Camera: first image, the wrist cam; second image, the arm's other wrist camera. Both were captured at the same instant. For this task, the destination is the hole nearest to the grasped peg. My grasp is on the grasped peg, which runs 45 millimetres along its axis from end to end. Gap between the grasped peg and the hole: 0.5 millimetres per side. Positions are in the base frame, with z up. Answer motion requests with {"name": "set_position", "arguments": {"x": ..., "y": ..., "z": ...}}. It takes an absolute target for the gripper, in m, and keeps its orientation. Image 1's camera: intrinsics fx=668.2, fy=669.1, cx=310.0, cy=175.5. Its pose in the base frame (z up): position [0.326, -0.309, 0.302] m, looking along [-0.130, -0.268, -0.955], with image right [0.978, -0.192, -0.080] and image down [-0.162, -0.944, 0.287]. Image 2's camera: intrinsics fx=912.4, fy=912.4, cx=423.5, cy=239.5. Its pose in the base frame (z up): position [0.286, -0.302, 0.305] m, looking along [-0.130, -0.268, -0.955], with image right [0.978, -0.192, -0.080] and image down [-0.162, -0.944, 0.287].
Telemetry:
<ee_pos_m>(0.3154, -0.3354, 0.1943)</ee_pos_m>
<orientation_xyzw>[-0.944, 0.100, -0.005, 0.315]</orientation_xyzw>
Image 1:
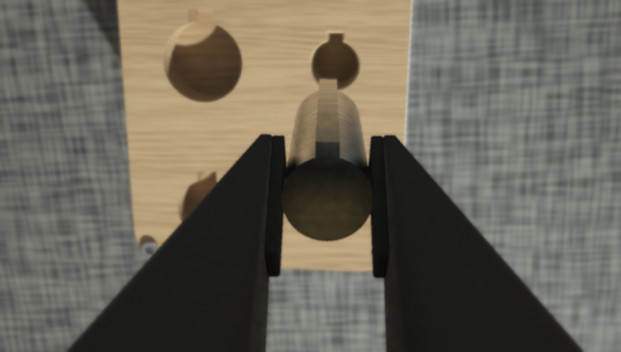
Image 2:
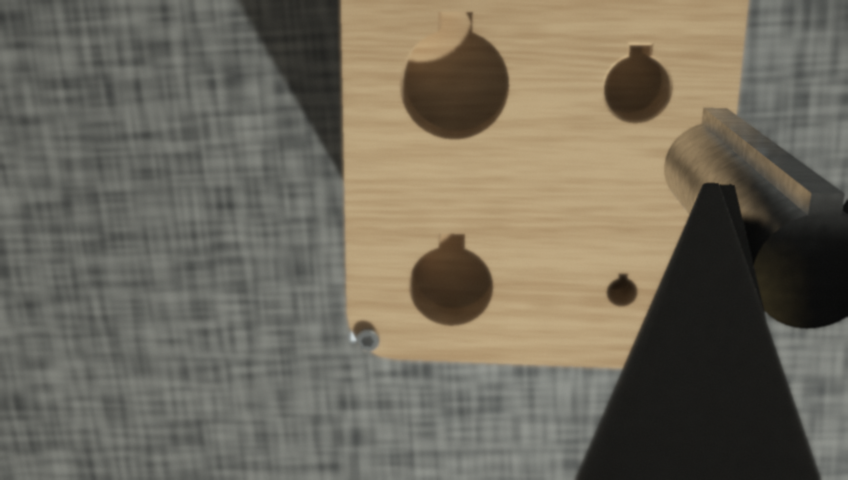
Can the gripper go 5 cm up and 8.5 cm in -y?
{"name": "set_position", "arguments": {"x": 0.3154, "y": -0.4204, "z": 0.2443}}
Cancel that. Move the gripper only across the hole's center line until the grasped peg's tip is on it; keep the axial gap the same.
{"name": "set_position", "arguments": {"x": 0.3144, "y": -0.3318, "z": 0.1943}}
